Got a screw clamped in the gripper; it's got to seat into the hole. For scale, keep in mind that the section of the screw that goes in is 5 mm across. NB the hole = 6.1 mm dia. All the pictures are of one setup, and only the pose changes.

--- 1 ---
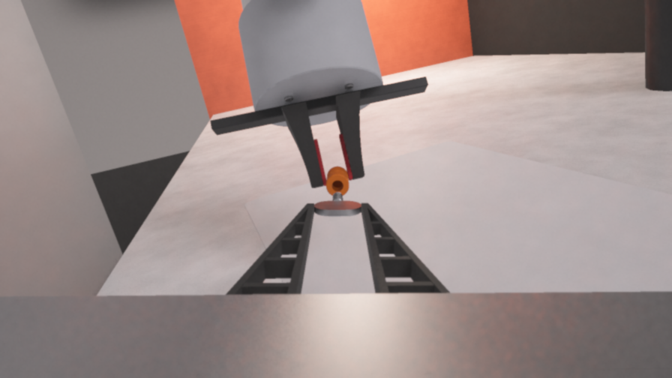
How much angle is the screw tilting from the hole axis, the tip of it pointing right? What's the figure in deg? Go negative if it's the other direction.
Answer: 0.0
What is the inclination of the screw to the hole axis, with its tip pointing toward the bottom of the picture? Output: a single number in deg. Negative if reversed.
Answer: 0.0
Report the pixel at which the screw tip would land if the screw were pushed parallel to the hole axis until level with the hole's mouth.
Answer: (337, 185)
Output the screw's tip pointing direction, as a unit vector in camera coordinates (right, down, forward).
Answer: [-0.01, -0.23, 0.97]
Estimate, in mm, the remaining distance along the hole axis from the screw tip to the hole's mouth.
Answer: Can't tell exactly from nearly end-on: probably 10 to 33 mm. A look from the side would help.

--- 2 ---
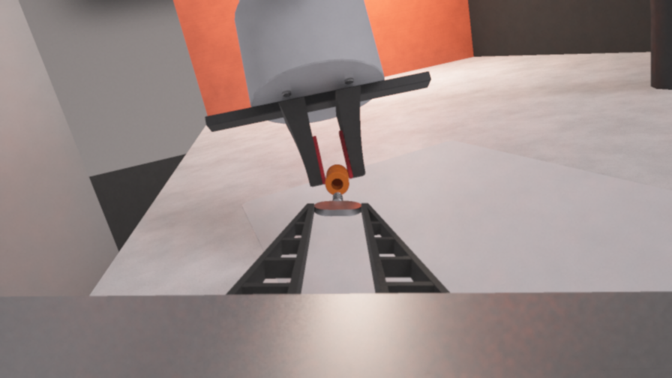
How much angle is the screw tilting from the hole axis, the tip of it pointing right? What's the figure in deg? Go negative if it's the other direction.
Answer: 0.0
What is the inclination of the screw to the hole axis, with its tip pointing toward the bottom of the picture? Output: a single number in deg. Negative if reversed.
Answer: 0.0
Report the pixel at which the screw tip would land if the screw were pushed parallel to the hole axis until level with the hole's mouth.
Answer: (337, 190)
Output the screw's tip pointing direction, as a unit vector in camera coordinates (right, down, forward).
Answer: [-0.01, -0.23, 0.97]
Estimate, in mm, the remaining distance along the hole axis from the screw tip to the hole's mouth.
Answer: Can't tell exactly from nearly end-on: probably 1 to 24 mm. A look from the side would help.

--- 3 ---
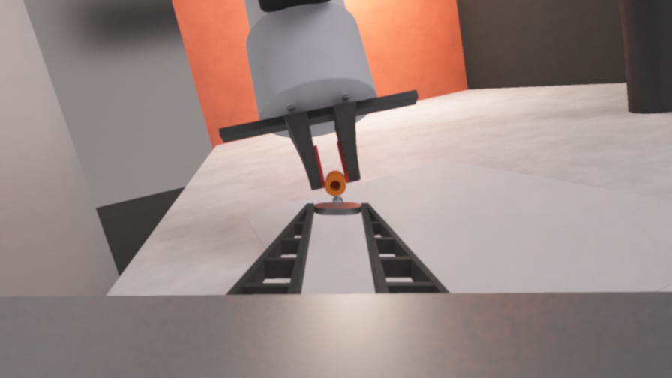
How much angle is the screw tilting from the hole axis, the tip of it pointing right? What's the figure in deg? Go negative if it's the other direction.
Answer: 0.0
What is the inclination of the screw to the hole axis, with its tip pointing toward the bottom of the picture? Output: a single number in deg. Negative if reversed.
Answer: 0.0
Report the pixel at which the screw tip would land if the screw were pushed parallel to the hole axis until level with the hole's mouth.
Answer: (337, 187)
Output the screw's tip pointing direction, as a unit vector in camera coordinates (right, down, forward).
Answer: [-0.01, -0.15, 0.99]
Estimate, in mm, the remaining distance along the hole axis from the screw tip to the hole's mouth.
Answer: Can't tell exactly from nearly end-on: probably 27 to 52 mm. A look from the side would help.
